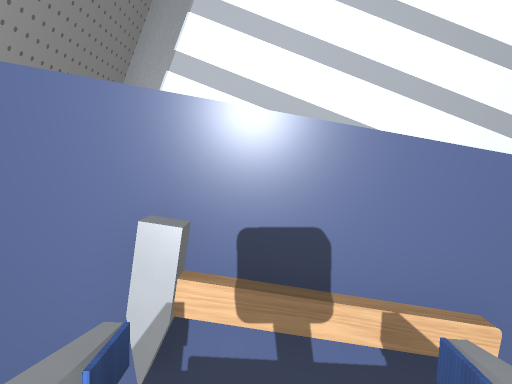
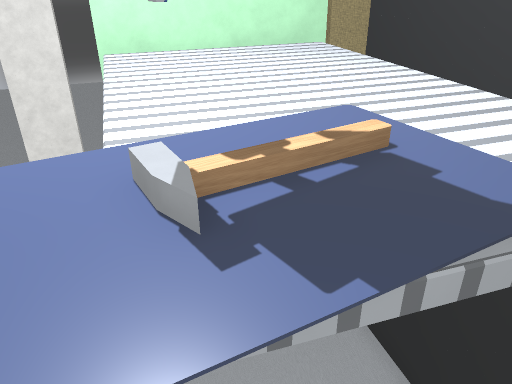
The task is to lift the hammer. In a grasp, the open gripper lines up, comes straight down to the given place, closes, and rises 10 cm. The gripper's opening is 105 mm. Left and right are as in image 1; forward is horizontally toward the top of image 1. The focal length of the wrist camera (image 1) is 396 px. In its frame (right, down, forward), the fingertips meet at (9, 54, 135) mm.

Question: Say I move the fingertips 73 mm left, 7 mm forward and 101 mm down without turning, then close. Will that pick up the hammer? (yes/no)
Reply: no

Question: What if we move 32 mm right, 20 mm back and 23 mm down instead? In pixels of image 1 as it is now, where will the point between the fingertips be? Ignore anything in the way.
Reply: (360, 372)

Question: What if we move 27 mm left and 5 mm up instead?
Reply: (202, 358)
